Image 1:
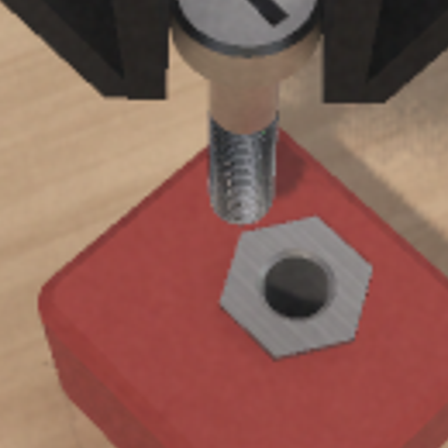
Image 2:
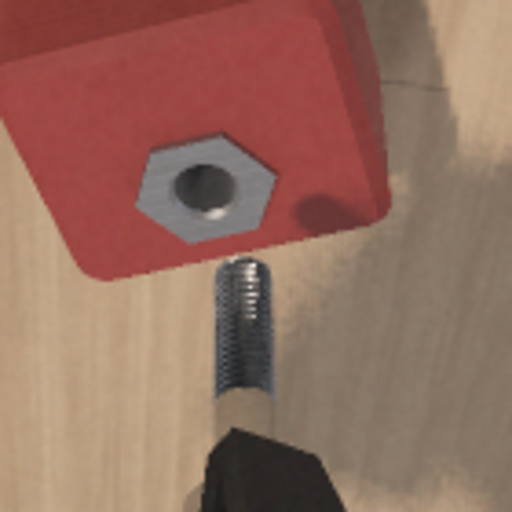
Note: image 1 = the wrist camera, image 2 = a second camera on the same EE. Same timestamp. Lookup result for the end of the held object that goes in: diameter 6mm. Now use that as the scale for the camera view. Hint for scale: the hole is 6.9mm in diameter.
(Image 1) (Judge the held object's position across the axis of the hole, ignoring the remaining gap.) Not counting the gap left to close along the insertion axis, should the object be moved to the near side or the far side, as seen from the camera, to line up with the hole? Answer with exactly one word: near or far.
near

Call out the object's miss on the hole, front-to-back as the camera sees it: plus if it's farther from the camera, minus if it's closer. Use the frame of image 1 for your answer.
+1.1 mm

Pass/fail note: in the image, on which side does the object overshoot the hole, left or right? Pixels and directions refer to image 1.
Left

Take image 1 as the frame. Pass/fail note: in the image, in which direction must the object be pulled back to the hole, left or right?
Right

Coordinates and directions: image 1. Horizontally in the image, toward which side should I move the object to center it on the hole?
The right.
